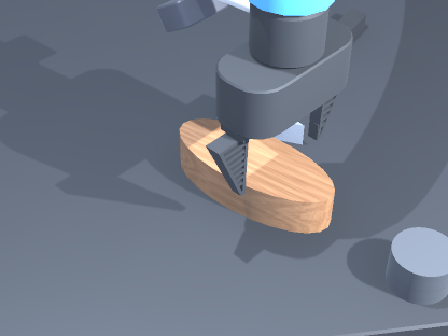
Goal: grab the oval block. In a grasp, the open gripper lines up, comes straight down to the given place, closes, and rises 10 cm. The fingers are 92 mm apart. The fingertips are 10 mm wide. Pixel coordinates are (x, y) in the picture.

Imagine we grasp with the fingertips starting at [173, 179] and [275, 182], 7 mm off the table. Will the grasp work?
No.
